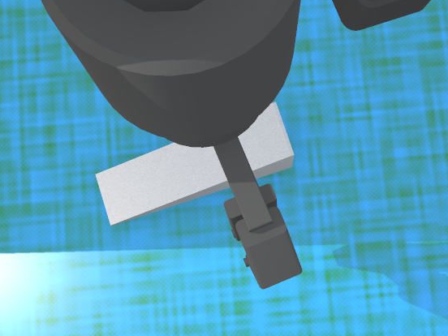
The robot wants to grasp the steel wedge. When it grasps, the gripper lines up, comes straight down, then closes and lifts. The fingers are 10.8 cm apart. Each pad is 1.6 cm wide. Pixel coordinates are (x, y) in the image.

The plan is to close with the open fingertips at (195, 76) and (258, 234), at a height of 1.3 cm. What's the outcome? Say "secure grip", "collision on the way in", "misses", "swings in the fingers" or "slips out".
secure grip
